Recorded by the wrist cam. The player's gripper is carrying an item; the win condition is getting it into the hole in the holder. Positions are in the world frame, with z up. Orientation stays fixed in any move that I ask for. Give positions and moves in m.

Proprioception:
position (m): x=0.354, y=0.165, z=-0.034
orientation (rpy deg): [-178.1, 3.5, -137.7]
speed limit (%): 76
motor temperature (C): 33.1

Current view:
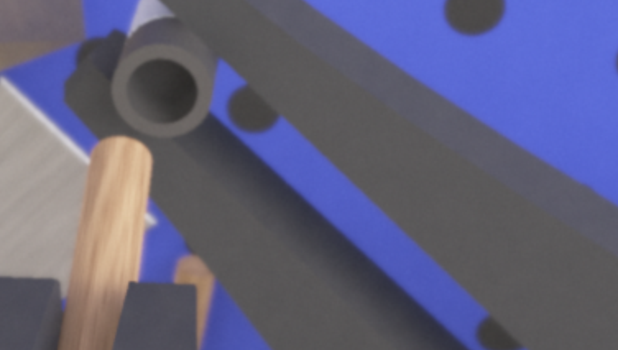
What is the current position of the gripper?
x=0.354, y=0.165, z=-0.034

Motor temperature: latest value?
33.1 C
